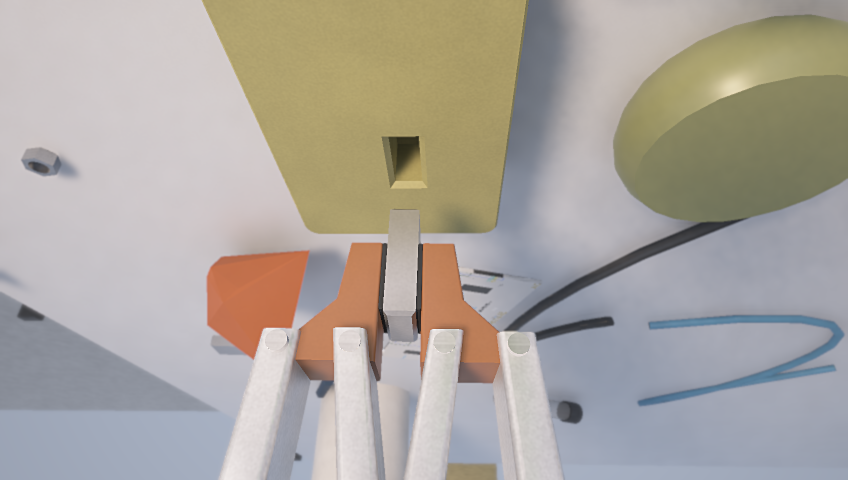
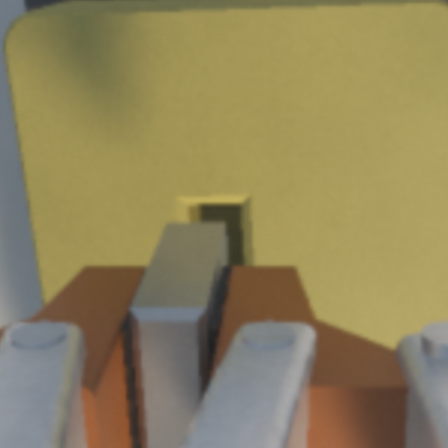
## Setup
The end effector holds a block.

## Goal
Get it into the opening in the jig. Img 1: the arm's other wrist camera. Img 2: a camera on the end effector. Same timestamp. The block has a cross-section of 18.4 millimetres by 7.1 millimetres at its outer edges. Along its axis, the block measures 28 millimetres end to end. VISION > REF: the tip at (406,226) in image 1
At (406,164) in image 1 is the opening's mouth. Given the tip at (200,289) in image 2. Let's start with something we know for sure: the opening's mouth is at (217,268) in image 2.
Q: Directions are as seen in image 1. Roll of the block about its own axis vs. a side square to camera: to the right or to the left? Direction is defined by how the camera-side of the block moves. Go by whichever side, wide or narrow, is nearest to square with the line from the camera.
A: Left
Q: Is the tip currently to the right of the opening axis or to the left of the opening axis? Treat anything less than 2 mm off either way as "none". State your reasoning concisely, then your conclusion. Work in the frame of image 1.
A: Tip at (406,226), opening at (406,164)
Gap along the axis ≈ 17.3 mm
Pushed straight in, it lands at (408,172)
Its miss has a component of 3.2 px to the right
Scale that way ≈ 3.71 px/mm
Offset = 3.2 / 3.71 = 0.9 mm
Final answer: none
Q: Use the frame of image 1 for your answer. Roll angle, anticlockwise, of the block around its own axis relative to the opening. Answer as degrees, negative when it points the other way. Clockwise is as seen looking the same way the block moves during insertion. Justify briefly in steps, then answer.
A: Across its tip, its midline runs from (396,226) to (417,227)
Matched to the opening, that would run from (396,226) to (416,226)
So it's rolled about 2° clockwise
Final answer: -2
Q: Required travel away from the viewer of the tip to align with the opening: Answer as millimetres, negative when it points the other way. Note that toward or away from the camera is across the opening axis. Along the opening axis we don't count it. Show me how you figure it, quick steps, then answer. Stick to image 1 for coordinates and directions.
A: Image 1: tip at (406,226), opening at (406,164)
Image 2: tip at (200,289), opening at (217,268)
Let g be the gap along the axis, d the offset away from image 1's camera, and s the offset to the right in image 1
s ≈ 0.9 mm
In image 1 it looks 15.9 mm out along the axis: 0.79 g + 0.62 d = 15.9
In image 2 it looks 3.1 mm out along the axis: 0.37 g - 0.91 d + 0.17 s = 3.1
Solving: g = 17.2 mm, d = 3.7 mm
Final answer: -3.7
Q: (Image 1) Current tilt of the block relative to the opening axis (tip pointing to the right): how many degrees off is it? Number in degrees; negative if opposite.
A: 0
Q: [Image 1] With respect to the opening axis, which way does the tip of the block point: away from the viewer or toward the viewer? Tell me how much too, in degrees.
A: 0°
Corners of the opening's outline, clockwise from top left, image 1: (387,140), (418,140), (422,185), (395,185)
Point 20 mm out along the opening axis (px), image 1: (403,228)
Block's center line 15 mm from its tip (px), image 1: (403,279)
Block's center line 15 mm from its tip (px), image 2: (186,341)
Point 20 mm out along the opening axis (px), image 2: (204,326)
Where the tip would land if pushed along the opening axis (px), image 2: (212,244)
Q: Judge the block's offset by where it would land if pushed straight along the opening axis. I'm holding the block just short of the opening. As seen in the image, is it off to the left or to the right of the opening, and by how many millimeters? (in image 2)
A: To the left, 1.6 mm
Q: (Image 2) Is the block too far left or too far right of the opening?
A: left
